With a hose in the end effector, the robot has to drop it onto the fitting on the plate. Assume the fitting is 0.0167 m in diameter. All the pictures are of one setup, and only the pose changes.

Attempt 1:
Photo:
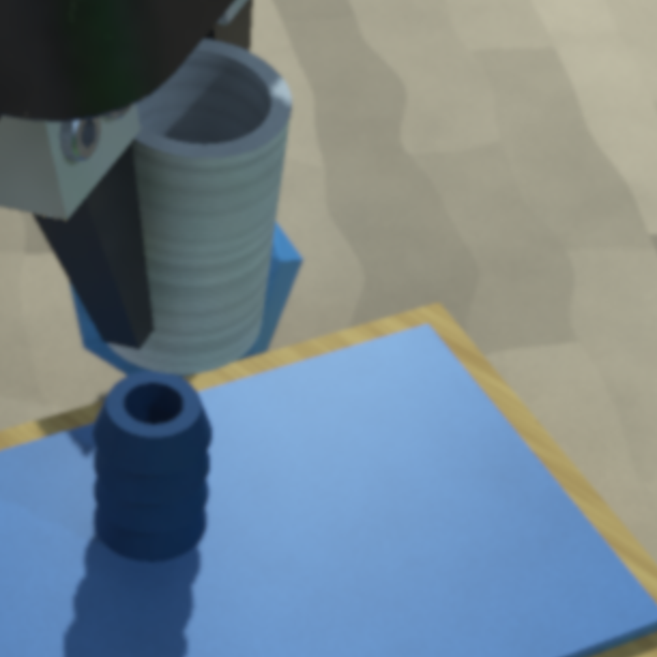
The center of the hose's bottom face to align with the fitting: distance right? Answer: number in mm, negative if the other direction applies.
-3
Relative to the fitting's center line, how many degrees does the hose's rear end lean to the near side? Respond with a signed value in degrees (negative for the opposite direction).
3
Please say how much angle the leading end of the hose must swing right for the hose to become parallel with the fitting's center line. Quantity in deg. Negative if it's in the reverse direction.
2
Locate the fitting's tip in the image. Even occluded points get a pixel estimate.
(153, 403)
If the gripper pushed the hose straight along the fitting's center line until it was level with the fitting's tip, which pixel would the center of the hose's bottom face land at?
(173, 409)

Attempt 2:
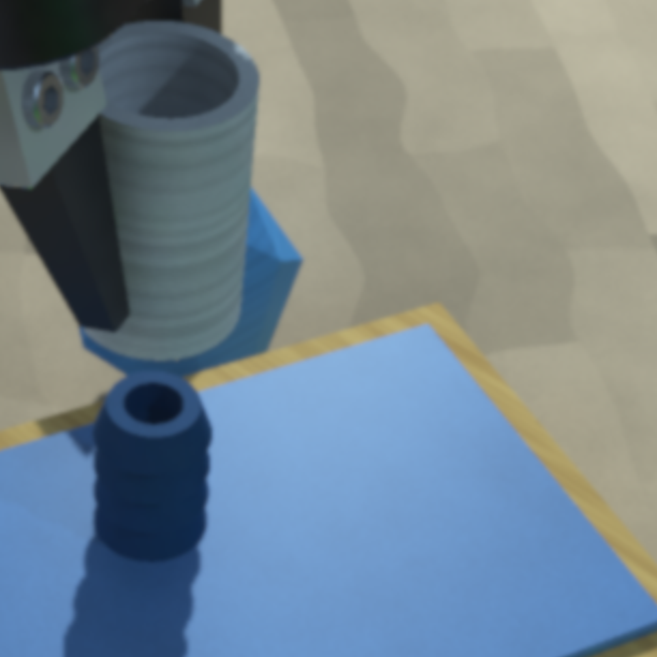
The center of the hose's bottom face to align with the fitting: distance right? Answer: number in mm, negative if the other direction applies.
0
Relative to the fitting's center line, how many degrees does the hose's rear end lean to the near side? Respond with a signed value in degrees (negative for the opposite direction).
1
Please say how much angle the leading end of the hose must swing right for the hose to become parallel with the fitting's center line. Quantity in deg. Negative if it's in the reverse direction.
1
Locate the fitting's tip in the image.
(153, 403)
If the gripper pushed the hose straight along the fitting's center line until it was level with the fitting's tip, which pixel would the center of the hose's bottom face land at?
(153, 404)

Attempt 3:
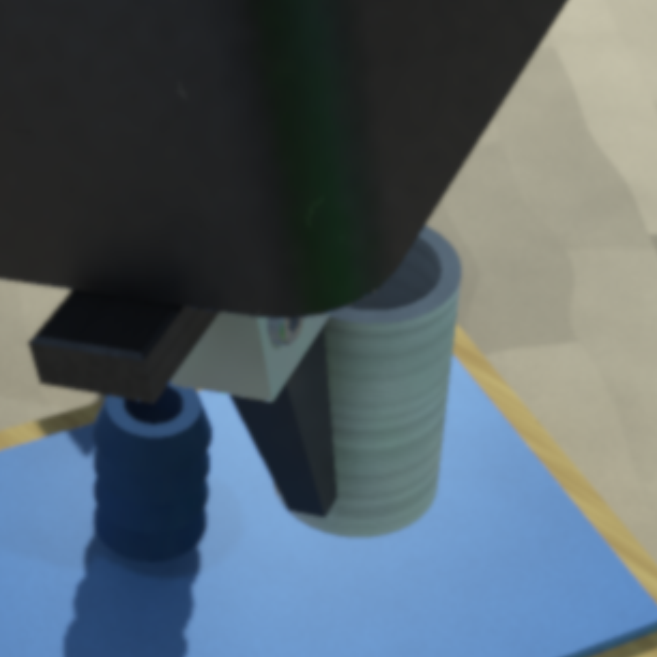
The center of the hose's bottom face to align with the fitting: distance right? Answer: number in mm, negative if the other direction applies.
-28
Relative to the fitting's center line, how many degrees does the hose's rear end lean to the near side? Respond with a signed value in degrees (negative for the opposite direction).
-2
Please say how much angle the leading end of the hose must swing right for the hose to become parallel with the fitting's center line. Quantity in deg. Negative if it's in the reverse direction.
-3
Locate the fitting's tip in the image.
(153, 403)
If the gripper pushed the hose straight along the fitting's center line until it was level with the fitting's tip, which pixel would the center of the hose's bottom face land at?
(354, 484)

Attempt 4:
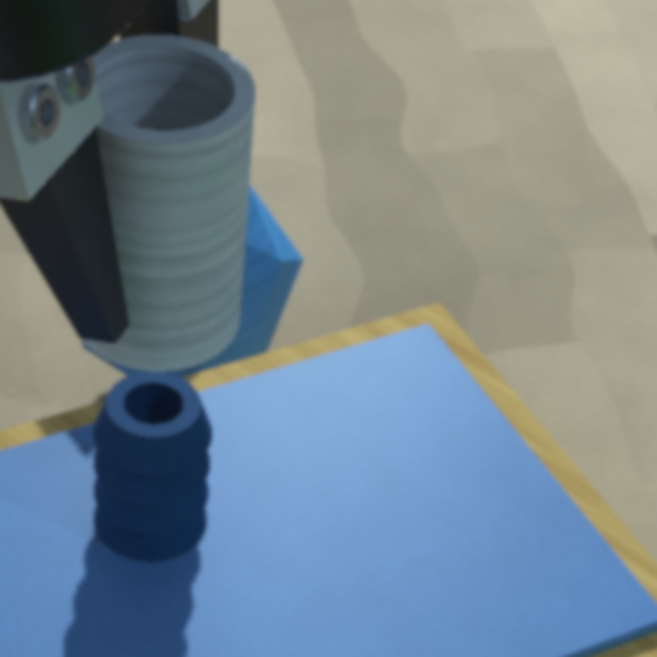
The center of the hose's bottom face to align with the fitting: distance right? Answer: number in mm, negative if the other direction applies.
0
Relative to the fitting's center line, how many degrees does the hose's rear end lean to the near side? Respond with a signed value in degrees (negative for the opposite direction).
0
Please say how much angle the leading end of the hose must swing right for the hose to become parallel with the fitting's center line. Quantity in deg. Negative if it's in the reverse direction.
0
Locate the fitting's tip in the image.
(153, 403)
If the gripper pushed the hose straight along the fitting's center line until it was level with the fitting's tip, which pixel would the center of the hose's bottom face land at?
(153, 403)

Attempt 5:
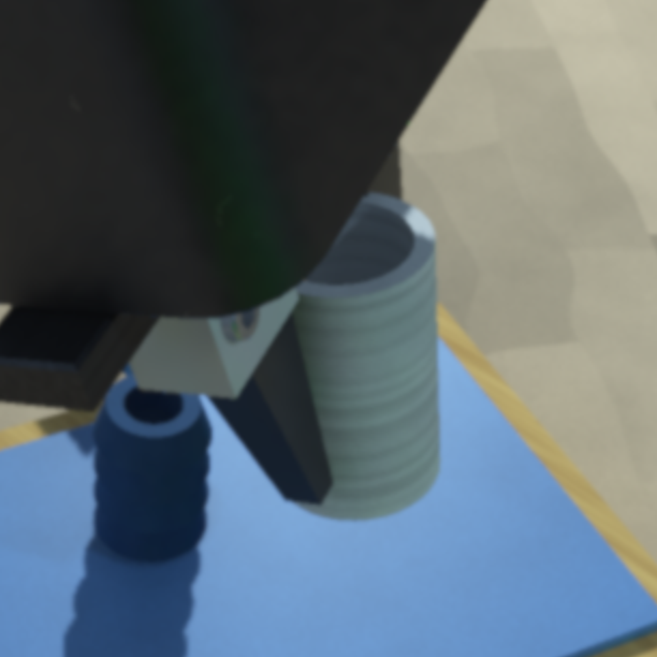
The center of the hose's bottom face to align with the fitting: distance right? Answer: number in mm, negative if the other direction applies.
-28
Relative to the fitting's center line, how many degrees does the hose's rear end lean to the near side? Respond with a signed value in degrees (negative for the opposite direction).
-4
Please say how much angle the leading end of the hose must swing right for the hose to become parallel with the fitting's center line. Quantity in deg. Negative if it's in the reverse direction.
-9
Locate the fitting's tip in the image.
(153, 403)
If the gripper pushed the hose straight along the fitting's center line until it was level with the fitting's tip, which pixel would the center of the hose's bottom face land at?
(354, 482)

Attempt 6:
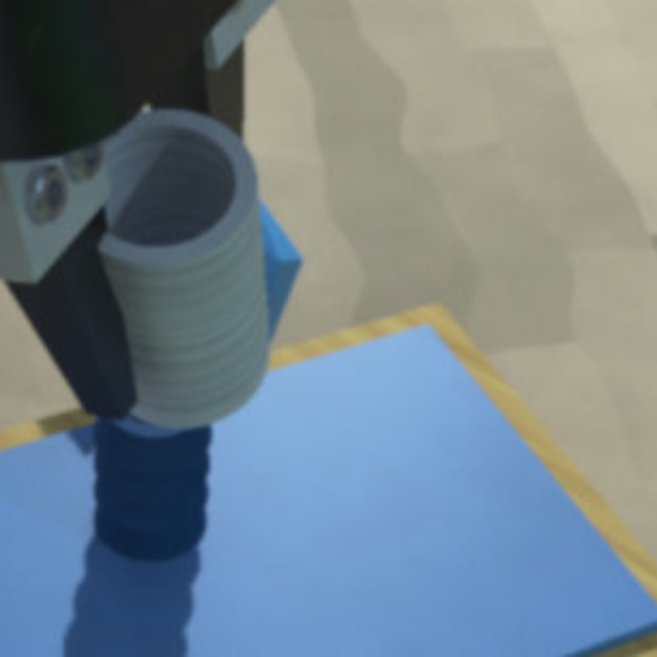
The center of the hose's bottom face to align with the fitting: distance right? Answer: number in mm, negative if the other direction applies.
-4
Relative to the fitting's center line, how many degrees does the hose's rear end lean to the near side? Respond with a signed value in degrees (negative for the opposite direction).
15
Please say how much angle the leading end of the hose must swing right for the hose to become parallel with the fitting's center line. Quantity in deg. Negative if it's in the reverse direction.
-6
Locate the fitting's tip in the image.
(153, 403)
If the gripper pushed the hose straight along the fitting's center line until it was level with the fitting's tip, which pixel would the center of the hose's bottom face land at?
(181, 436)

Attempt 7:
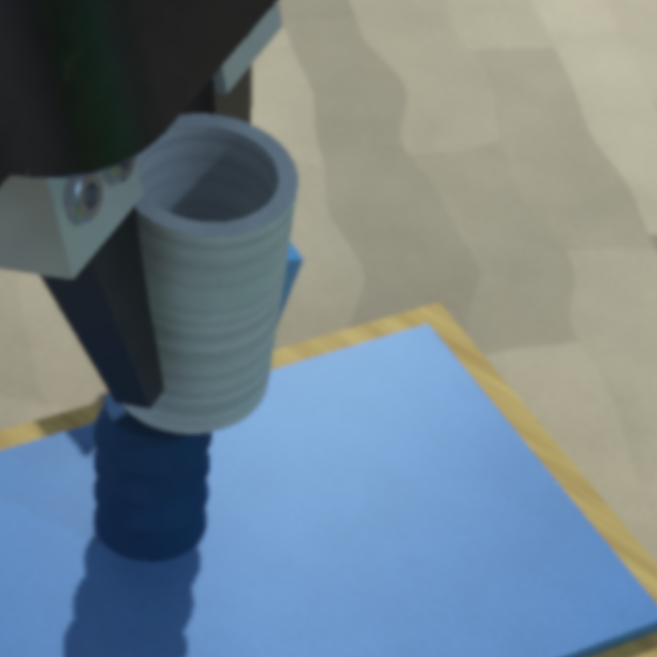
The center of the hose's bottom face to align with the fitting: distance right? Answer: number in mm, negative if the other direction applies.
-4
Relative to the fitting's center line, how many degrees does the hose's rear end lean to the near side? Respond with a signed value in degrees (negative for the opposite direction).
4
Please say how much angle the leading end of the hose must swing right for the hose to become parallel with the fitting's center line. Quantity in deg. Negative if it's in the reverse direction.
2
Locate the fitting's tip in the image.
(153, 403)
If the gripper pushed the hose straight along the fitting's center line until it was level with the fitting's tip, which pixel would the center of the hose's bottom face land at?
(186, 406)

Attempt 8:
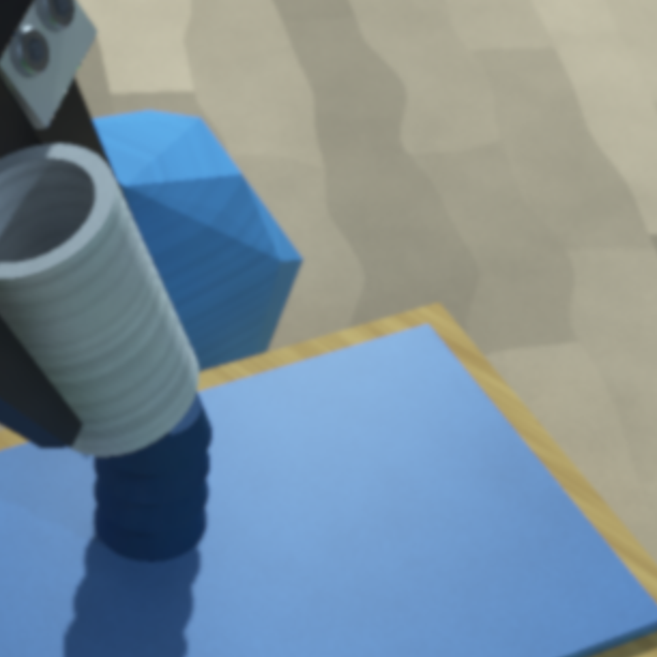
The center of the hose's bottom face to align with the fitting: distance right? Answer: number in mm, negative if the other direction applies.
4
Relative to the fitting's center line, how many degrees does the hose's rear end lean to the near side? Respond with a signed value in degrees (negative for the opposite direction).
6
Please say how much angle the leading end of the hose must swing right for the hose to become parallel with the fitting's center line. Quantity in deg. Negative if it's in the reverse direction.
-19
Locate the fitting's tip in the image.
(153, 403)
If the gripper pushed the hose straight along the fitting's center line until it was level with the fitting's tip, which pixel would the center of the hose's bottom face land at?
(121, 413)
